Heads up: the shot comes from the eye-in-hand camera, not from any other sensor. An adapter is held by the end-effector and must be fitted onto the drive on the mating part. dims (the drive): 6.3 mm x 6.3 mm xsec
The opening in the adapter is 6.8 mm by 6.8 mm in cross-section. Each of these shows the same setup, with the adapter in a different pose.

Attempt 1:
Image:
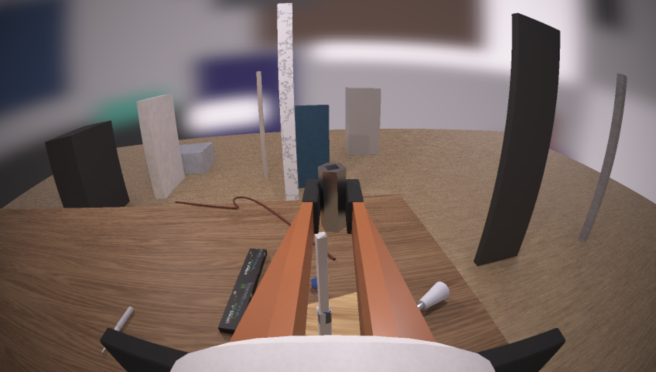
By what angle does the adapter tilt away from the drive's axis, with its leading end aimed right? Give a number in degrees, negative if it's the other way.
1
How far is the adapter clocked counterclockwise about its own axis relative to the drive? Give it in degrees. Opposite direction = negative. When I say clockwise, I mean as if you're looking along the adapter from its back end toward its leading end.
1
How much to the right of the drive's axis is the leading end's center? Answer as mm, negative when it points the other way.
7.8
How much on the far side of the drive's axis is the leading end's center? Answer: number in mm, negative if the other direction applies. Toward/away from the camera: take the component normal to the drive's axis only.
-1.4
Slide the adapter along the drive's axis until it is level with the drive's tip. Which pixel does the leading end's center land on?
[333, 236]
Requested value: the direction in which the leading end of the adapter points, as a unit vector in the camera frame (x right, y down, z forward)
[0.03, 0.91, 0.42]

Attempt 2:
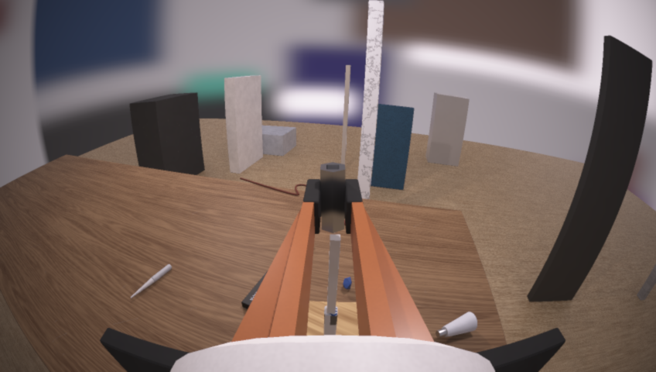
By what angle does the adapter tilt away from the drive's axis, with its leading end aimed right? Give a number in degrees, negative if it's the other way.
2
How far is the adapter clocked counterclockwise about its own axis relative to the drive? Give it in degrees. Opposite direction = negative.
1
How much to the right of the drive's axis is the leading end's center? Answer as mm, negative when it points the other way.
-1.8
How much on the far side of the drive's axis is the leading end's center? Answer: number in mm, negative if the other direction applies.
0.5
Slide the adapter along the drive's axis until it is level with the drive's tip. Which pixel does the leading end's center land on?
[332, 236]
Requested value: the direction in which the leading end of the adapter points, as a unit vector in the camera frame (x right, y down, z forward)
[0.00, 0.92, 0.40]

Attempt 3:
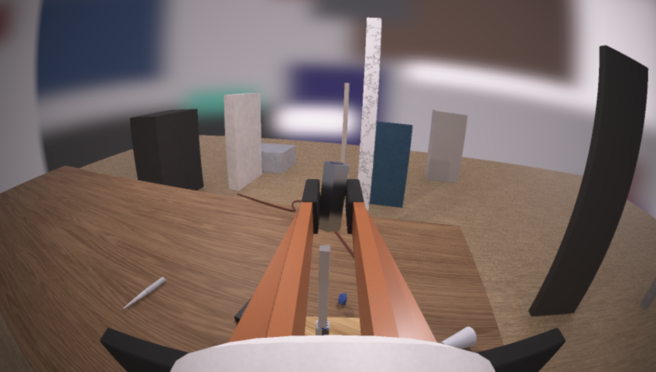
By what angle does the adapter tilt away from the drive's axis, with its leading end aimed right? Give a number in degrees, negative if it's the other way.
-4
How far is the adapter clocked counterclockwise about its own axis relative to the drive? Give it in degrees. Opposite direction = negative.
-8
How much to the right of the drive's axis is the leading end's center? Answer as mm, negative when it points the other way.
2.1
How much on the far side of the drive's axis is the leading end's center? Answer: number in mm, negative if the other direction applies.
3.1
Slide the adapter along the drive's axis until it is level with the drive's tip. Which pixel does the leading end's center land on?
[328, 245]
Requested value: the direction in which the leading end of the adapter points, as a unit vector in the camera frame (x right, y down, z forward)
[-0.11, 0.97, 0.21]

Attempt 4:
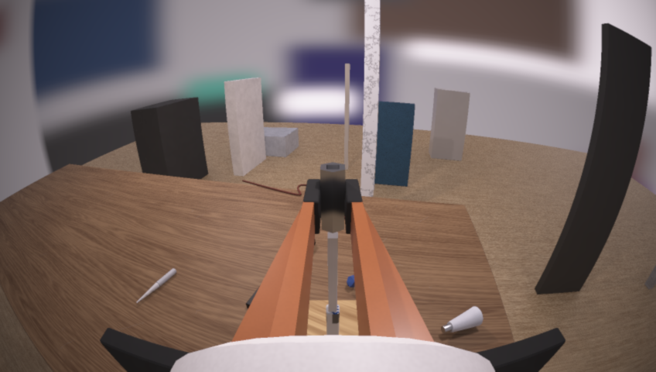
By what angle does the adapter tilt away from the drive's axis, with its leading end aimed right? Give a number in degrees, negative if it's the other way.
0
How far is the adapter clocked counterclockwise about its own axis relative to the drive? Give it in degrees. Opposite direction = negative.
0
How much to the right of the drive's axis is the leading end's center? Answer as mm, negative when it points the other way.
0.0
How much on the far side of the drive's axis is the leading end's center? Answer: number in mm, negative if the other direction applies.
0.0
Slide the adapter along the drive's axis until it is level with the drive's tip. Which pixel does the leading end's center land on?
[332, 235]
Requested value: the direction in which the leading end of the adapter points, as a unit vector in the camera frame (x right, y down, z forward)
[0.00, 0.92, 0.40]

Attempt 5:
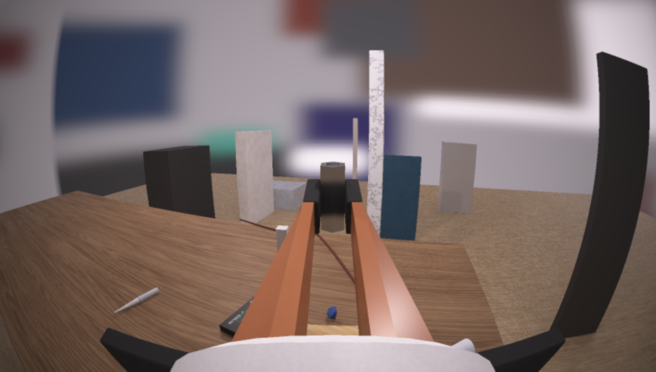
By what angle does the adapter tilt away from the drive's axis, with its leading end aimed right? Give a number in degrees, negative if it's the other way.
1
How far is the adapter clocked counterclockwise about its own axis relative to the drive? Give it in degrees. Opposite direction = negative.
2
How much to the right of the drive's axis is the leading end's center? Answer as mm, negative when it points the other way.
29.5
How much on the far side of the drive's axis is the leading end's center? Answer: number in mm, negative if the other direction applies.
-3.2
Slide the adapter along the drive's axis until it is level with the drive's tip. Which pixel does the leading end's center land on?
[332, 228]
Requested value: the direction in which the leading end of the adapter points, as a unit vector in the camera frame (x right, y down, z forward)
[0.00, 0.96, 0.28]

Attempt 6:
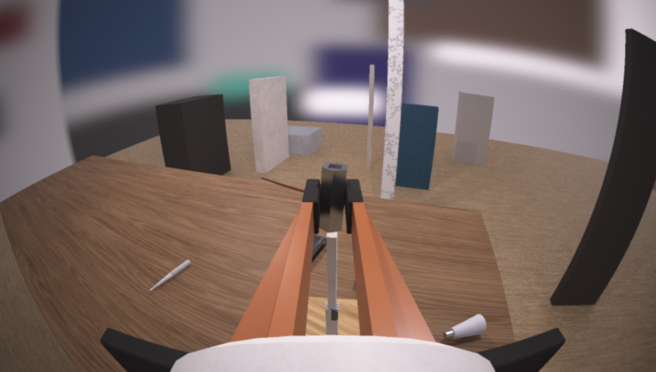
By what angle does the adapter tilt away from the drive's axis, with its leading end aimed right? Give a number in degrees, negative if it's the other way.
-4
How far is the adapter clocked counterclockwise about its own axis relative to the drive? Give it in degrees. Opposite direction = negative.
-3
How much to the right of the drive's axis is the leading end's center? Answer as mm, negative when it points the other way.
-0.7
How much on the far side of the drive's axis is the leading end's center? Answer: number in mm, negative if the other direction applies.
-6.4
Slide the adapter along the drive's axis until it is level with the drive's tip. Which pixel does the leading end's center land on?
[330, 240]
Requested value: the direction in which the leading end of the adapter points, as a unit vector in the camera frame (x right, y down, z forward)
[-0.07, 0.93, 0.37]

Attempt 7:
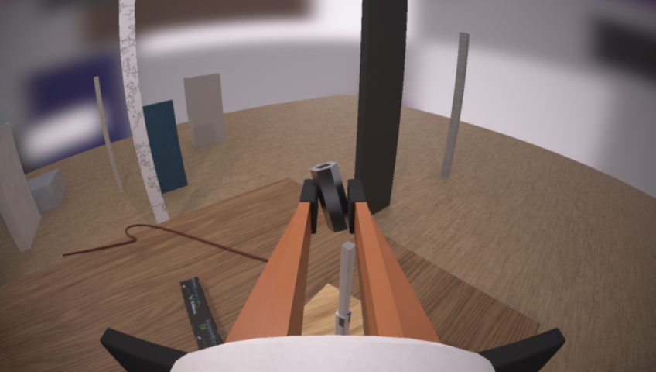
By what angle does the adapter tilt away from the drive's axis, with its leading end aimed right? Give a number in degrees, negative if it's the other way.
17
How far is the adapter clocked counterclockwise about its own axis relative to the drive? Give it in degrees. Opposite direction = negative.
-22
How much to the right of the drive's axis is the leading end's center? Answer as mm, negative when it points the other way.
-5.2
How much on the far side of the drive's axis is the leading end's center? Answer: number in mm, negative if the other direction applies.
2.9
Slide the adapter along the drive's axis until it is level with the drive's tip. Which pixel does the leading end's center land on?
[340, 241]
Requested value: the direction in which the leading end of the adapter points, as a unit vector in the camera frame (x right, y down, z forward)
[0.26, 0.92, 0.30]

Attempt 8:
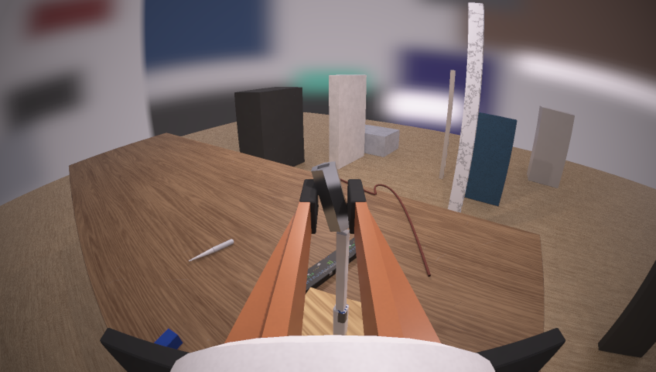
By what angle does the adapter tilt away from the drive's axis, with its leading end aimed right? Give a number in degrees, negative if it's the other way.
16
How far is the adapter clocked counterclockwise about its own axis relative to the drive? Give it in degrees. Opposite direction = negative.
22
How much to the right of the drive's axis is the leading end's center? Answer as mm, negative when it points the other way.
-1.3
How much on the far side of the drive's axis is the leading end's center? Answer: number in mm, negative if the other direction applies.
0.0
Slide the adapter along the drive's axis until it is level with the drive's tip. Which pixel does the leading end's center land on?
[340, 231]
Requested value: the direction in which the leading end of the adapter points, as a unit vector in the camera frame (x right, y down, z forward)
[0.26, 0.92, 0.30]
